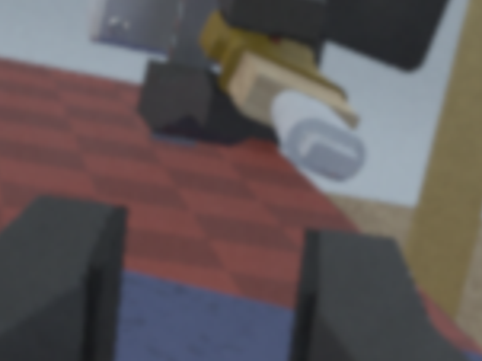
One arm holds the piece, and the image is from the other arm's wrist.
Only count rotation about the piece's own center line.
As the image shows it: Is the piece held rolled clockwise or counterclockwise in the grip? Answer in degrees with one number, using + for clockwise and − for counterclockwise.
+12.2
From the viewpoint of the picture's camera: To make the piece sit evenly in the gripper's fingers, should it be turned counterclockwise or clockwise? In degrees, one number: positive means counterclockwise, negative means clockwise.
+12.2
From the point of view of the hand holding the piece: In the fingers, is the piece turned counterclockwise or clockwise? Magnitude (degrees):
Counterclockwise, 12.2°
